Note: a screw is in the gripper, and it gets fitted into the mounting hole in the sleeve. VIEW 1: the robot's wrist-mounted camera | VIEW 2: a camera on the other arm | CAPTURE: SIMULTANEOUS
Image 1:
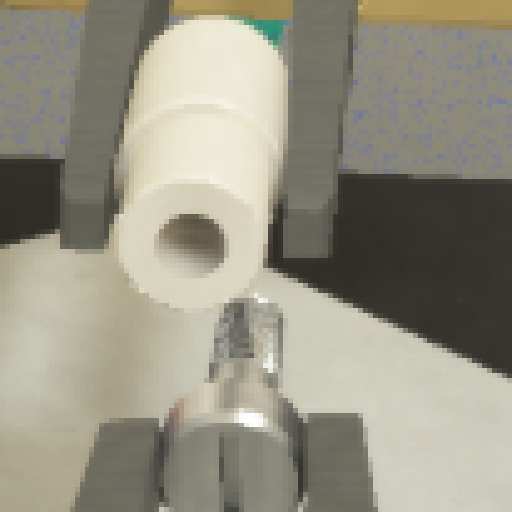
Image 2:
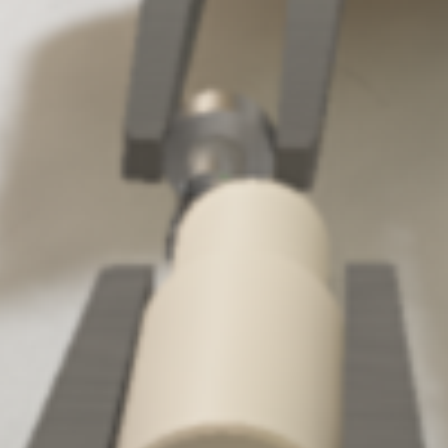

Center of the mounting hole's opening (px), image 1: [190, 246]
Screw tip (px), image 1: [251, 324]
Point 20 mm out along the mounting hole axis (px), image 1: [174, 363]
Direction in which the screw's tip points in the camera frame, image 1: [0.03, -0.27, 0.96]
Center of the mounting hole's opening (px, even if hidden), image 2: [253, 246]
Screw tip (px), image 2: [195, 254]
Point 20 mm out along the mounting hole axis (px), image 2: [264, 138]
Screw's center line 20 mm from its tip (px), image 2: [219, 152]
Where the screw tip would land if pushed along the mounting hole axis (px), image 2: [189, 289]
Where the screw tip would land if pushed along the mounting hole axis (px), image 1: [253, 292]
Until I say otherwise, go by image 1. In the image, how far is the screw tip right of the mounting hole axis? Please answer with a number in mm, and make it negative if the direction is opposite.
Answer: 5.9
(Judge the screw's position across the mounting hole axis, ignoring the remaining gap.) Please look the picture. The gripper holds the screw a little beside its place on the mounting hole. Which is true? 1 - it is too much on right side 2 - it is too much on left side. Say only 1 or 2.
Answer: 1
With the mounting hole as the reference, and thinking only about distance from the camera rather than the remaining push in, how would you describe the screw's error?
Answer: Further from the camera than the target
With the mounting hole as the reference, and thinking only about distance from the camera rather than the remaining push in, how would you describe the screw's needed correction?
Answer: Closer to the camera
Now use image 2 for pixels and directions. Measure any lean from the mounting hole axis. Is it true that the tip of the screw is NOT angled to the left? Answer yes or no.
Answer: no
